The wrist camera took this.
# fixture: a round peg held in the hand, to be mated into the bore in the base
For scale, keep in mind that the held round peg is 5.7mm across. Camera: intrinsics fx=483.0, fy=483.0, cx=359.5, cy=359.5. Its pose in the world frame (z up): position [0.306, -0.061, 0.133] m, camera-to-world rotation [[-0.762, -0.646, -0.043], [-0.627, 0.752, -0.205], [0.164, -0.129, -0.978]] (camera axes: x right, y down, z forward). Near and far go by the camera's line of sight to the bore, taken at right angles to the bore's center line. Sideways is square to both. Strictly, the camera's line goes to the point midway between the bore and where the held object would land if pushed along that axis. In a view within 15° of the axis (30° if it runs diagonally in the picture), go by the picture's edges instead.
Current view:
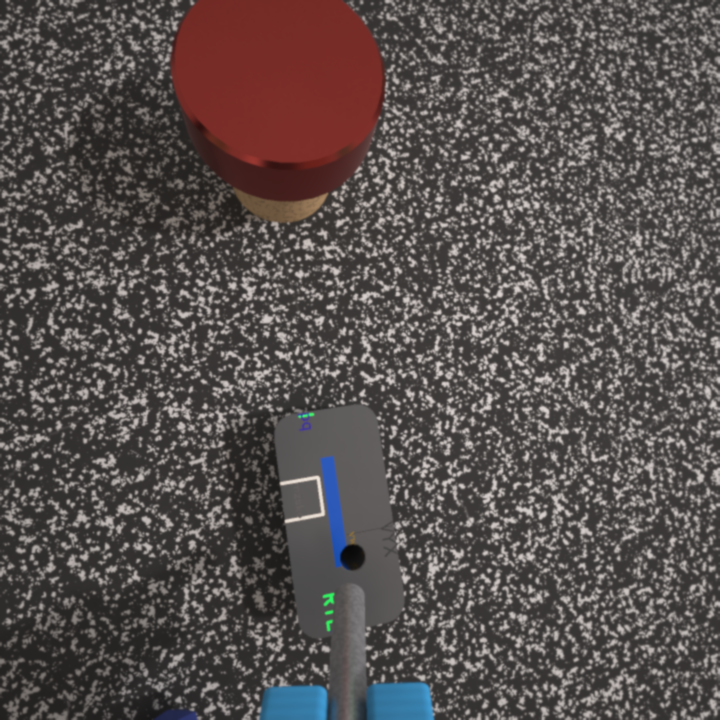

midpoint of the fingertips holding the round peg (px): [348, 714]
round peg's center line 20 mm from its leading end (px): [347, 698]
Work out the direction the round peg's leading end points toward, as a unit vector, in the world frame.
[0.17, -0.42, -0.89]
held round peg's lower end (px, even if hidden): [349, 593]
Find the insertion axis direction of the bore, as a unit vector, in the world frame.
[0.00, 0.00, -1.00]
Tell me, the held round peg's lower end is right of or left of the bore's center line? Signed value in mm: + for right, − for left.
-4
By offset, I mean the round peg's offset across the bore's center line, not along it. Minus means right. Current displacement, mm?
4 mm
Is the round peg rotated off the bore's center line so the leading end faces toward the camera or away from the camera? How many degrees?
toward, 20 deg
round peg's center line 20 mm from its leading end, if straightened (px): [368, 640]
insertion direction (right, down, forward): [-0.16, 0.13, 0.98]
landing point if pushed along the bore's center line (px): [335, 560]
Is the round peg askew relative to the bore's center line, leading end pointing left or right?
right
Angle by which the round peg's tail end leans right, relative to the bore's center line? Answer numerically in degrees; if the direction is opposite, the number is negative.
-19
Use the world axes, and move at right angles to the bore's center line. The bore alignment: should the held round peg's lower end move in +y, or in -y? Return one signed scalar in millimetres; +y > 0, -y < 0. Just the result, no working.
-3
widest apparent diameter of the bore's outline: 27 px
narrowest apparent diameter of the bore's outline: 25 px
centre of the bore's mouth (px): [352, 557]
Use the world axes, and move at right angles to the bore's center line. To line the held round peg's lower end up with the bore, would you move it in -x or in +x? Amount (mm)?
-x, 3 mm
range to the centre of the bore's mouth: 12.1 cm
